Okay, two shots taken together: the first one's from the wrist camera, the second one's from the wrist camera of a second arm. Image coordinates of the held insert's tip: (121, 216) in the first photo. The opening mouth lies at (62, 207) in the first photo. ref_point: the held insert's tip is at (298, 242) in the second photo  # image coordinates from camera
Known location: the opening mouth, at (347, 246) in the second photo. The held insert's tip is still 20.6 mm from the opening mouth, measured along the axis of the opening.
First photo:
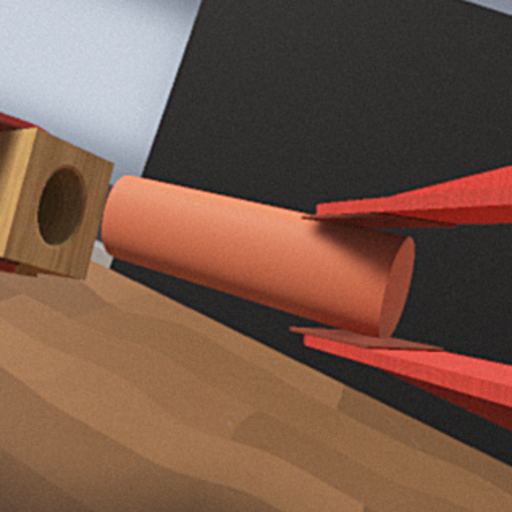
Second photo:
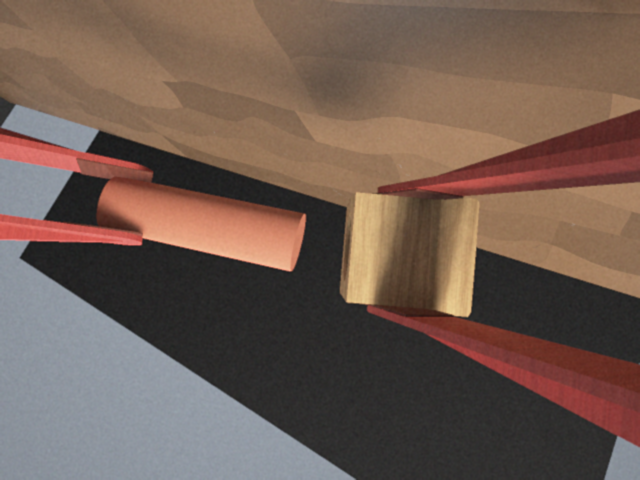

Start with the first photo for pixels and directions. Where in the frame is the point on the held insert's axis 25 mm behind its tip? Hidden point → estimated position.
(182, 232)
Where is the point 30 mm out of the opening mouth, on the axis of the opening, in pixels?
(119, 208)
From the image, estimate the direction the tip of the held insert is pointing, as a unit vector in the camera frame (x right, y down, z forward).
[-0.80, -0.24, 0.56]
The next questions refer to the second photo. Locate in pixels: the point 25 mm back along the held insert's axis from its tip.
(244, 230)
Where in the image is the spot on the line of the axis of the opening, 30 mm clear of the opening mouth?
(275, 240)
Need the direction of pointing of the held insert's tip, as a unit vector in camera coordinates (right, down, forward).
[0.97, 0.20, -0.16]
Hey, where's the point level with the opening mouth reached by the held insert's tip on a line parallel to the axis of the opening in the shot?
(345, 246)
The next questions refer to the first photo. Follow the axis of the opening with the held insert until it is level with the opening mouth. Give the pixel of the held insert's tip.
(82, 215)
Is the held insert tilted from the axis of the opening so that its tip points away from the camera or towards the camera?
towards
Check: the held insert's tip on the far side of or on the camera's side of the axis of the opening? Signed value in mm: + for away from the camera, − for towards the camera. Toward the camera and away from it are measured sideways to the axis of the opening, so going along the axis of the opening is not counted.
+8.1
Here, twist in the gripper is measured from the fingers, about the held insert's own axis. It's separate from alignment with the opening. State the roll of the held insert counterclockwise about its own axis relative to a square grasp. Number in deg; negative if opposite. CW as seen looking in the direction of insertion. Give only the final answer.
+1
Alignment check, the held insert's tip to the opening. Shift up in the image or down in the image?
up
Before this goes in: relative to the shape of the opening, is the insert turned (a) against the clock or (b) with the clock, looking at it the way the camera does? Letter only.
a
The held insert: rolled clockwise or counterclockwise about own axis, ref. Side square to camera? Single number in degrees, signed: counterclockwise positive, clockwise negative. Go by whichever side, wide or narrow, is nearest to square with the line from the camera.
+4
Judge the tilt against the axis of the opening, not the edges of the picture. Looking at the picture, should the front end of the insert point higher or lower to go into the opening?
lower
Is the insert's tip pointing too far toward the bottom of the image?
No
